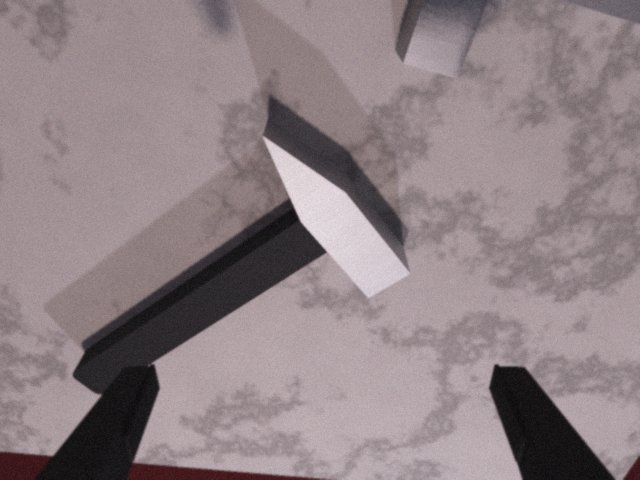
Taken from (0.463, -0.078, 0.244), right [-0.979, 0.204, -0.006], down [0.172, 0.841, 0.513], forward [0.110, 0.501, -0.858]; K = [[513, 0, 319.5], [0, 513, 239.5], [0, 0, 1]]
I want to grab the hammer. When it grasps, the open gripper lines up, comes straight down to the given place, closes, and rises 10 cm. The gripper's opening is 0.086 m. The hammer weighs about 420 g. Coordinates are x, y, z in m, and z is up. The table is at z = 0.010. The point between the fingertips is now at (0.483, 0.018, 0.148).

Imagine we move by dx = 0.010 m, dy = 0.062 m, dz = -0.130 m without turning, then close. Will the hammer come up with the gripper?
No.

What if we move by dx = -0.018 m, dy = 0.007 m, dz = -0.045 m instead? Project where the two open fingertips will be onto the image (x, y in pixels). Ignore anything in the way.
(251, 284) and (507, 284)

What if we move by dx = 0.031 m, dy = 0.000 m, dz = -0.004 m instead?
(54, 383) and (371, 383)

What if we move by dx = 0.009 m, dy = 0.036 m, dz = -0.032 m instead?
(197, 384) and (443, 384)

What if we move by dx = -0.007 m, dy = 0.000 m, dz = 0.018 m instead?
(163, 430) and (543, 431)

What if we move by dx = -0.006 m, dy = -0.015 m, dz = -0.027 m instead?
(184, 268) and (482, 267)

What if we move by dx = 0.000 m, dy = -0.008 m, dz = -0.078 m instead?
(207, 210) and (432, 210)

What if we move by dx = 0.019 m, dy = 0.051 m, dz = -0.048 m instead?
(192, 384) and (412, 384)
